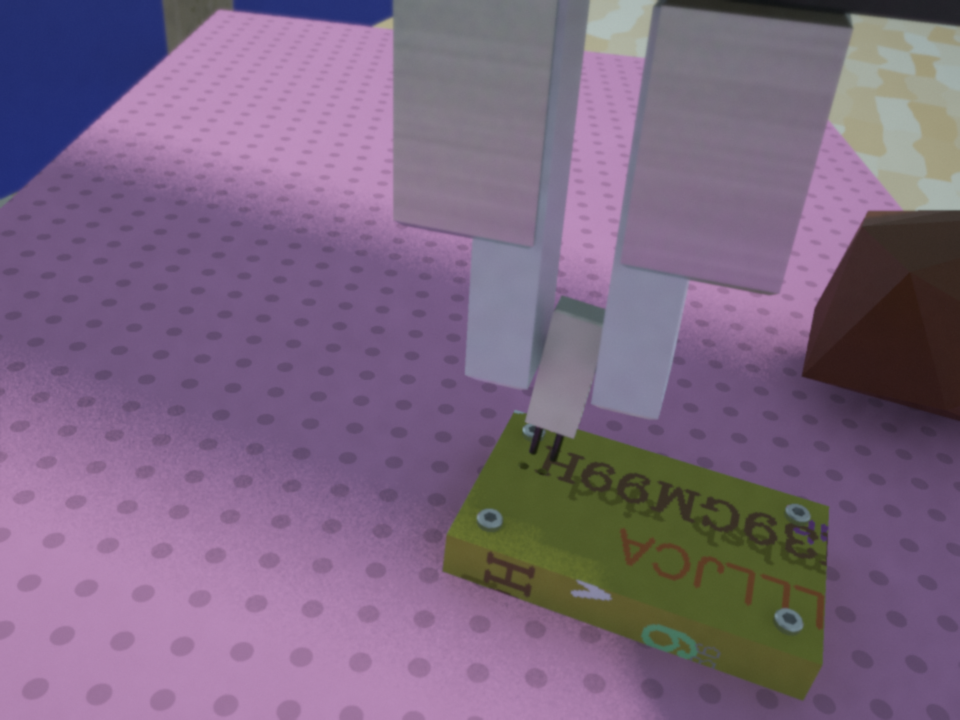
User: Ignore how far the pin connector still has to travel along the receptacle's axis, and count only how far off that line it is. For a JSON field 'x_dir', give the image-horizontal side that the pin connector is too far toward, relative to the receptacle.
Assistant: right
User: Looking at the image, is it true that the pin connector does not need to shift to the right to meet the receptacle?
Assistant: Yes
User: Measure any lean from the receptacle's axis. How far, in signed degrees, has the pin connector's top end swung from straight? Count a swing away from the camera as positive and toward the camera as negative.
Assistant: -2.6°
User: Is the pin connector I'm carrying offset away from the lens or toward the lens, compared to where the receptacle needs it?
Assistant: It's offset toward the lens.
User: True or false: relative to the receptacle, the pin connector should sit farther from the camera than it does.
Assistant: True
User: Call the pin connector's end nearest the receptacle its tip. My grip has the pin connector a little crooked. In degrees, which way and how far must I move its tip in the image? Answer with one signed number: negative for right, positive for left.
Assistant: -3.7°
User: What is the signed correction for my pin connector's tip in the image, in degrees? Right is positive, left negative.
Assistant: 3.7°
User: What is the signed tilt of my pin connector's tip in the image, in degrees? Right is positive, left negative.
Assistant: -3.7°
